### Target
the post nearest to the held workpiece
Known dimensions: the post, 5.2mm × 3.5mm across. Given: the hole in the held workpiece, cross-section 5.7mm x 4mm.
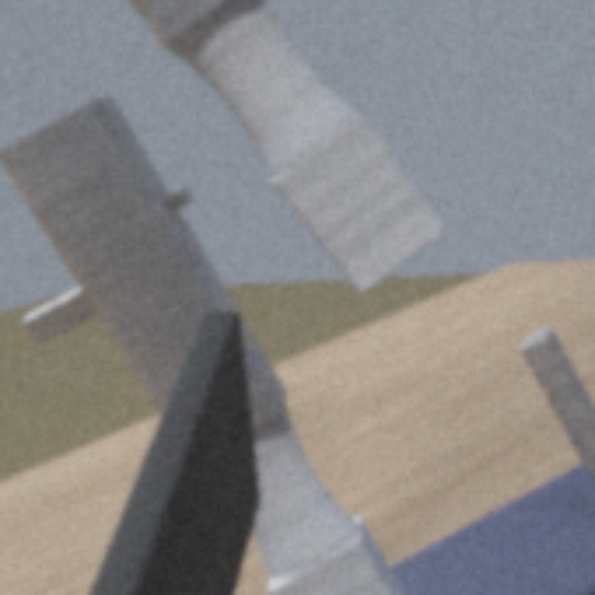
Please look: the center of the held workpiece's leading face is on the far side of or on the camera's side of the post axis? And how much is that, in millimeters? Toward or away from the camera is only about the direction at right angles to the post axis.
Unclear from this view: probably between 6 mm to the camera's side and 4 mm to the far side. A closer look or another angle would help.
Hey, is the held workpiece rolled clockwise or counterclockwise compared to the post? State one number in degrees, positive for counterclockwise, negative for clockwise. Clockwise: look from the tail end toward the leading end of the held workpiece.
+5
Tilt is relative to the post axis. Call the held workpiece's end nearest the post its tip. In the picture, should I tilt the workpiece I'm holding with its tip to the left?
Yes
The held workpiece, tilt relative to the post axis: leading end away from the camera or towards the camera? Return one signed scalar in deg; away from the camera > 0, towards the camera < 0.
0
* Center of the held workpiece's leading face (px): (400, 258)
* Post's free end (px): (535, 335)
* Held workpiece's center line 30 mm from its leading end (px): (258, 73)
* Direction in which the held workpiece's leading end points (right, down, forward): [0.58, 0.77, 0.25]
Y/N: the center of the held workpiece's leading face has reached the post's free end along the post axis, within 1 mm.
No
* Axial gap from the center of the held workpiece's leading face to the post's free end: 18 mm
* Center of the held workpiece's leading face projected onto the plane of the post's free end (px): (465, 375)
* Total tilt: 8°
